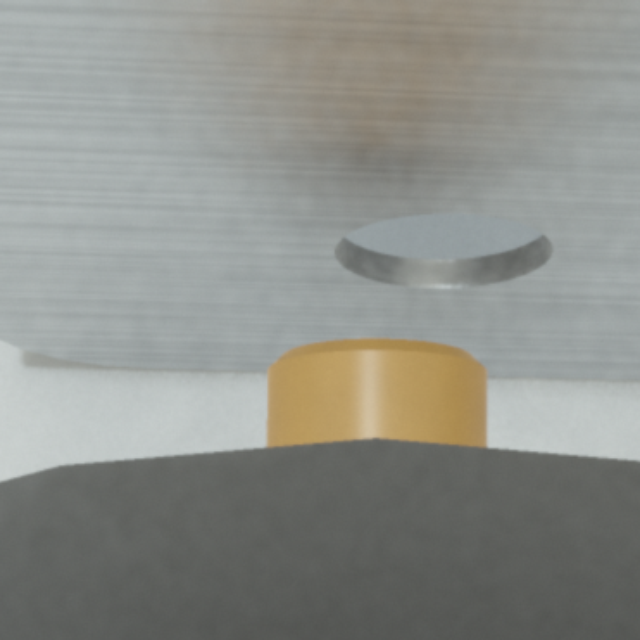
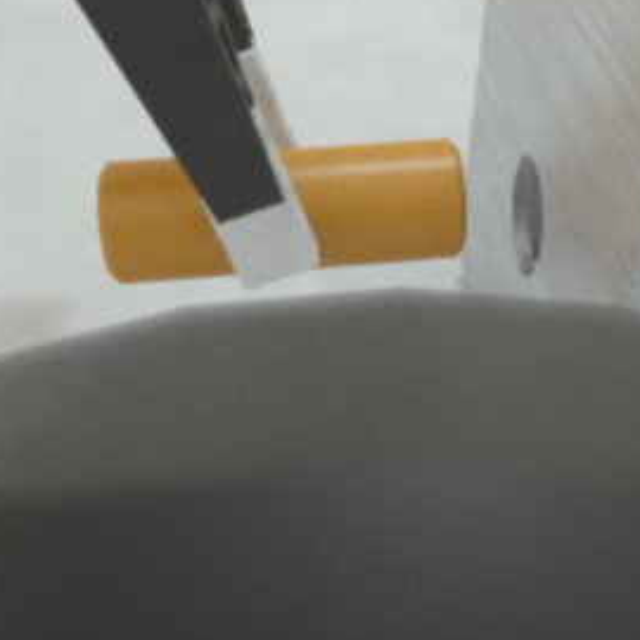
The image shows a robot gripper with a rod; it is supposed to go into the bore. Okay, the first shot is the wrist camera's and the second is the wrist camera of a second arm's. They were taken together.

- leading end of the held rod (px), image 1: (377, 358)
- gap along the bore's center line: 10.7 mm
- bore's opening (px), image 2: (526, 217)
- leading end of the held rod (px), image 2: (458, 197)
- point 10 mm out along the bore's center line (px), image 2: (468, 217)
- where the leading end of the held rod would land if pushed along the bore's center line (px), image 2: (518, 197)
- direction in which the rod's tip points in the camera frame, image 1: [0.00, -0.99, 0.13]
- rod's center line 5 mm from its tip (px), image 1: (377, 411)
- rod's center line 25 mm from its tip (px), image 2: (313, 208)

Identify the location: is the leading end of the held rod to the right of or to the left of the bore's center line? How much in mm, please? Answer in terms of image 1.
6.3 mm left

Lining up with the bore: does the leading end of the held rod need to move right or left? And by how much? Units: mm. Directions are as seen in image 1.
6.3 mm right
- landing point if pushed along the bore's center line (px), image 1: (377, 251)
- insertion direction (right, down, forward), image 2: [0.99, -0.02, 0.14]

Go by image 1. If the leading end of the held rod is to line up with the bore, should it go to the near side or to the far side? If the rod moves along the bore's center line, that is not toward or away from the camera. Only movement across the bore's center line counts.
far side

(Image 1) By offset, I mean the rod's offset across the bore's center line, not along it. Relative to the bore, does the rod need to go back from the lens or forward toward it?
Back from the lens, 0.8 mm.
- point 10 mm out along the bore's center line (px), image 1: (444, 353)
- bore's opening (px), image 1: (443, 253)

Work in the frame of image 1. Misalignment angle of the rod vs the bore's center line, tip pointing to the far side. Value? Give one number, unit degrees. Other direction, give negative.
-4

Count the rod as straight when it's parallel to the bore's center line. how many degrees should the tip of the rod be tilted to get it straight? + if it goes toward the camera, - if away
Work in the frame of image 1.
-4°
